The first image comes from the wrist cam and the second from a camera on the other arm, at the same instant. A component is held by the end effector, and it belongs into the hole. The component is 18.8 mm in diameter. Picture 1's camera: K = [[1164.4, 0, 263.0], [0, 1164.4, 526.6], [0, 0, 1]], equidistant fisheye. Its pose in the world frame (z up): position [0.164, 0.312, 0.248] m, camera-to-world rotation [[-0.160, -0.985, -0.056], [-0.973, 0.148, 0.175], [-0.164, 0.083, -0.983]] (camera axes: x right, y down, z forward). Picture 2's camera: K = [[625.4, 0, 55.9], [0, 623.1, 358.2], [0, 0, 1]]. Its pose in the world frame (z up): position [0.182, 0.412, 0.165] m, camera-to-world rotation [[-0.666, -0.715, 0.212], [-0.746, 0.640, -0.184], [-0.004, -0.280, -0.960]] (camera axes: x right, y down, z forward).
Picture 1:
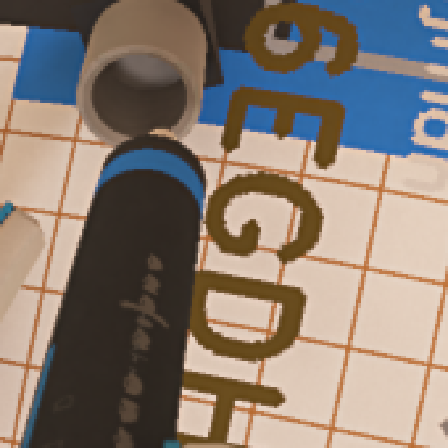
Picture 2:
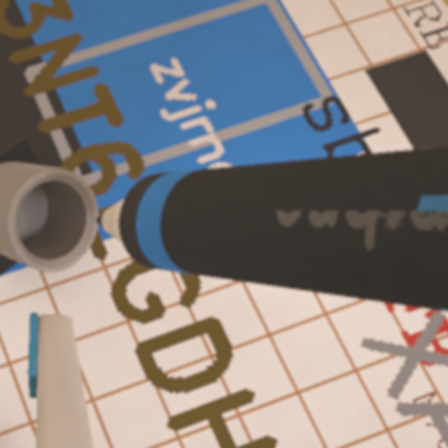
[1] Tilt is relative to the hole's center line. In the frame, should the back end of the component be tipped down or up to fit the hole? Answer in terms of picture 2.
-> down
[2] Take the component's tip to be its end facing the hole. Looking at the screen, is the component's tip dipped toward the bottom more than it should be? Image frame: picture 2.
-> Yes
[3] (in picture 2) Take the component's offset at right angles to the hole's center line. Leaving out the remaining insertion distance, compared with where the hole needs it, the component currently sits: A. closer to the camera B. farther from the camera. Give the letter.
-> B
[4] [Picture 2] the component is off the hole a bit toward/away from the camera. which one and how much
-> away, 5.1 mm
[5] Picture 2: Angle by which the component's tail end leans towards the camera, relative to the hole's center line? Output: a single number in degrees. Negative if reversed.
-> 5
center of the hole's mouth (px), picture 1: (138, 101)
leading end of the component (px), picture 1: (164, 129)
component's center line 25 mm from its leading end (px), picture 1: (152, 184)
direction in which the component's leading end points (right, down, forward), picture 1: [0.01, -0.67, 0.74]
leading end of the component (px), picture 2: (99, 220)
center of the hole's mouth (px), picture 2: (55, 221)
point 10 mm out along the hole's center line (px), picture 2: (76, 228)
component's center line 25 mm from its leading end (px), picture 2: (160, 221)
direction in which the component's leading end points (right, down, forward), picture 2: [-0.42, -0.21, 0.88]
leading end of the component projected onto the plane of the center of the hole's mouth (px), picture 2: (76, 214)
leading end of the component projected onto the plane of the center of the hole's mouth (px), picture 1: (168, 102)
